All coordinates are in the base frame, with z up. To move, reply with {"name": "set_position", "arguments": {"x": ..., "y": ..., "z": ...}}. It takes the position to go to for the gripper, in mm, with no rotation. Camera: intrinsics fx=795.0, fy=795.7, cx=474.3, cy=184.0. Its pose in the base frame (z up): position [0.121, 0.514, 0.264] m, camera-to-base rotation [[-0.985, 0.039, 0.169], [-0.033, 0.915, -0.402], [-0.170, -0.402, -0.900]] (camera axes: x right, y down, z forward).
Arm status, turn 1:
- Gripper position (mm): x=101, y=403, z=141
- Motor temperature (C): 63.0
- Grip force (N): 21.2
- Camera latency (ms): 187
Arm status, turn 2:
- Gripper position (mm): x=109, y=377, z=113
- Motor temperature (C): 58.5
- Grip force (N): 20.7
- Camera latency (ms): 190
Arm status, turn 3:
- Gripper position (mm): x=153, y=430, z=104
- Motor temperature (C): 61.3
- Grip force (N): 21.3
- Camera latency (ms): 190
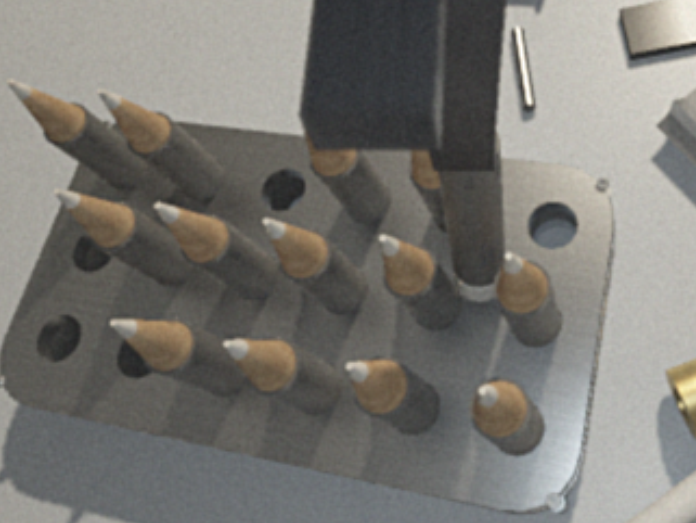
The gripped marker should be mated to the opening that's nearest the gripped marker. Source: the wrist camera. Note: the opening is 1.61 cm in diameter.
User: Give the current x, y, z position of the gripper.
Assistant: x=153, y=430, z=104
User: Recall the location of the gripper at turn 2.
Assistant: x=109, y=377, z=113
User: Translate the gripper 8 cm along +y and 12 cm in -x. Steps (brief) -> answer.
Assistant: Now at x=153, y=430, z=104
Move by x=-120, y=80, z=0
x: 153 - 120 = 33
y: 430 + 80 = 510
z: 104 + 0 = 104
=> {"name": "set_position", "arguments": {"x": 33, "y": 510, "z": 104}}
